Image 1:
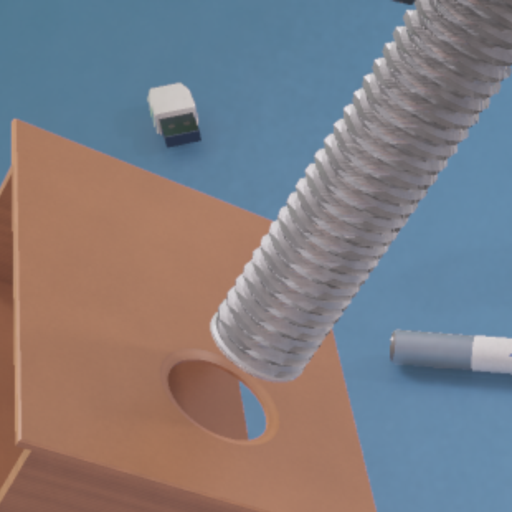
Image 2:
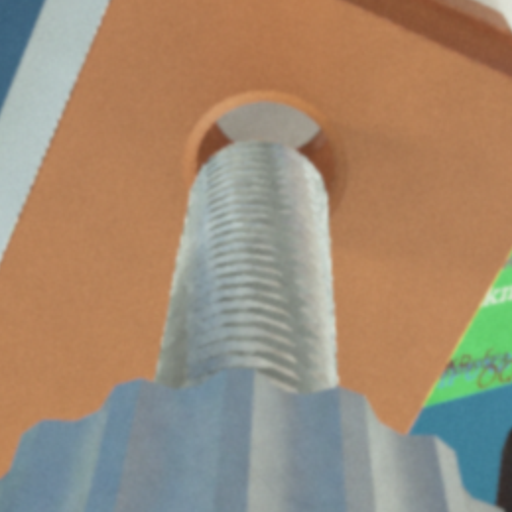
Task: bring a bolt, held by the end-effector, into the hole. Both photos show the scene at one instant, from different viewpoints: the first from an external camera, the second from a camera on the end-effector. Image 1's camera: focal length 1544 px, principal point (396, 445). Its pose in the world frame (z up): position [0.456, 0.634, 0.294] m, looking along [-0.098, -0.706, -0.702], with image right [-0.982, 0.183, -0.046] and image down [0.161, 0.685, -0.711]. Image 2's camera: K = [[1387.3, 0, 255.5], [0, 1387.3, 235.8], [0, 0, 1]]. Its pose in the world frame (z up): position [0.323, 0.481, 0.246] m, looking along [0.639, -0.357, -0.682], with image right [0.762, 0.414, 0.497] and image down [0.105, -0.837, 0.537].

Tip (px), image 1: (255, 347)
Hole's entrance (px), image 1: (220, 396)
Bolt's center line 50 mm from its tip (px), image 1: (395, 137)
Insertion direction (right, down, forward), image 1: [-0.53, 0.67, 0.52]
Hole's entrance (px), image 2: (264, 170)
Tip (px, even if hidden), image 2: (258, 201)
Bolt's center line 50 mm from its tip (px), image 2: (248, 361)
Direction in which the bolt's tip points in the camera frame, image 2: [0.02, -0.38, 0.92]
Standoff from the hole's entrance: 12.9 mm
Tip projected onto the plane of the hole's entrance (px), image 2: (260, 171)
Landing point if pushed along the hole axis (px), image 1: (223, 395)
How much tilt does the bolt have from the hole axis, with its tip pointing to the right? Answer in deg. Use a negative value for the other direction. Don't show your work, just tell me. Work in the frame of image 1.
0
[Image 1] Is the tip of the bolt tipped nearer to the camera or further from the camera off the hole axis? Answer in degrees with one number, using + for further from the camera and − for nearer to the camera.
0
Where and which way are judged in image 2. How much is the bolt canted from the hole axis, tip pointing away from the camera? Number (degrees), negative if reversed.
0
